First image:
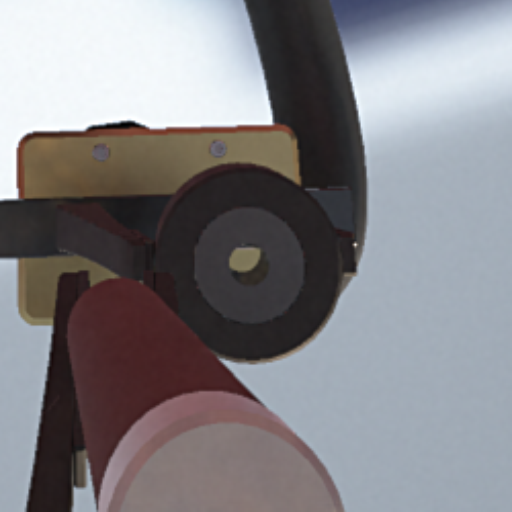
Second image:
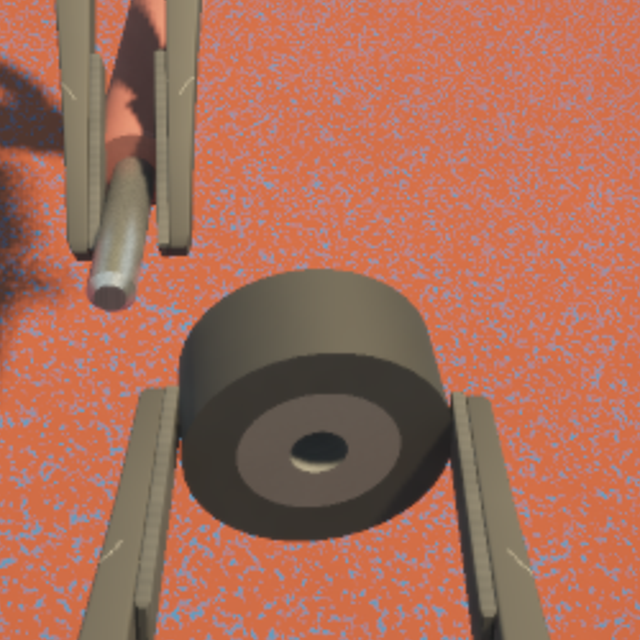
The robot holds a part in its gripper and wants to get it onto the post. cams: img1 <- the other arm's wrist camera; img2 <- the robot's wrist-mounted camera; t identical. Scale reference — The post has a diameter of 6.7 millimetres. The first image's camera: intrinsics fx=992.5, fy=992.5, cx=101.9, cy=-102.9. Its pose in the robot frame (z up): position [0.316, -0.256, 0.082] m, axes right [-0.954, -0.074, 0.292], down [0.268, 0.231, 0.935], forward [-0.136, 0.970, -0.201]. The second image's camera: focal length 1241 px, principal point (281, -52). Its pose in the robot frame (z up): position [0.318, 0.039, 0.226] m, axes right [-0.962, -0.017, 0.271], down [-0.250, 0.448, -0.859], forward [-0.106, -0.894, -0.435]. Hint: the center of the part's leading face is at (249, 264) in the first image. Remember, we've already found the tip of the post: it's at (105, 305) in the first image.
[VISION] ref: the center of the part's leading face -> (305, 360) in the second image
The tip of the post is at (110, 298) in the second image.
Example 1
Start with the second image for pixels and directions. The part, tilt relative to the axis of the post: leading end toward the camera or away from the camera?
Toward

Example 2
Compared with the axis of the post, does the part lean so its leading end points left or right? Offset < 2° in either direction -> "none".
Left

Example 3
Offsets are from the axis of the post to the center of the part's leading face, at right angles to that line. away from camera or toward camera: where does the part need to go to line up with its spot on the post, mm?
toward camera, 2.6 mm

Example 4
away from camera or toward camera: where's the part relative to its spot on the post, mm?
away from camera, 2.6 mm

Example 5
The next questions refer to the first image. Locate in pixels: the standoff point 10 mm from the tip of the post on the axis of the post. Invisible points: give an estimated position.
(101, 298)

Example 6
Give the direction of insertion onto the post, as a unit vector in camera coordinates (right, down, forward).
[0.06, -0.27, -0.96]

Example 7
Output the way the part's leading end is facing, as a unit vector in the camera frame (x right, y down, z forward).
[-0.04, -0.19, -0.98]

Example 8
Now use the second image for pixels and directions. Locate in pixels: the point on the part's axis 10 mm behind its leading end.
(314, 424)

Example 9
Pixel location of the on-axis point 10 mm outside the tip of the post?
(99, 353)

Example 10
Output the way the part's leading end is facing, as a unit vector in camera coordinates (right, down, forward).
[-0.10, -0.48, 0.87]

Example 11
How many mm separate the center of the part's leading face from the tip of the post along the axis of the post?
5.6 mm

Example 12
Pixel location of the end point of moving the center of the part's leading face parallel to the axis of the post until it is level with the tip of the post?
(304, 329)

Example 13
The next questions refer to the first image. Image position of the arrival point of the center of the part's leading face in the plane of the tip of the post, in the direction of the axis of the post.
(256, 267)
